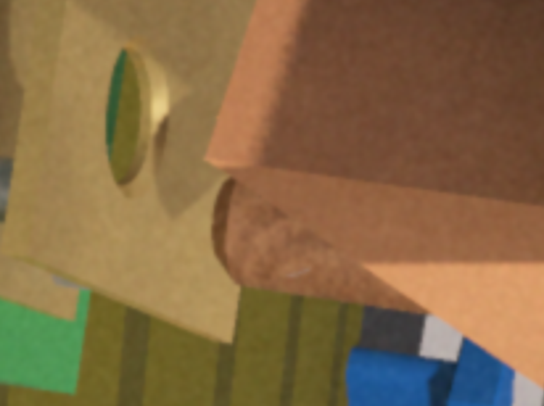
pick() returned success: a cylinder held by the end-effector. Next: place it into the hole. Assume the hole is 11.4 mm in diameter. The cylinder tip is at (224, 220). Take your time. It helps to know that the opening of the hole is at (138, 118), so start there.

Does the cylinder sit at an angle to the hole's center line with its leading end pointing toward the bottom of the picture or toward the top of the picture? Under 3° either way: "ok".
ok
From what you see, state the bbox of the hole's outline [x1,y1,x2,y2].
[110, 48, 163, 186]
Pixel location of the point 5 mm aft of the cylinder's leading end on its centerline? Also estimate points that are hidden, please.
(282, 229)
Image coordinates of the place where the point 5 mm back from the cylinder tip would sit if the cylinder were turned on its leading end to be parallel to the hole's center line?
(282, 228)
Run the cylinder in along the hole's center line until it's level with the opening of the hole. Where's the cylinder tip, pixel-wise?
(125, 206)
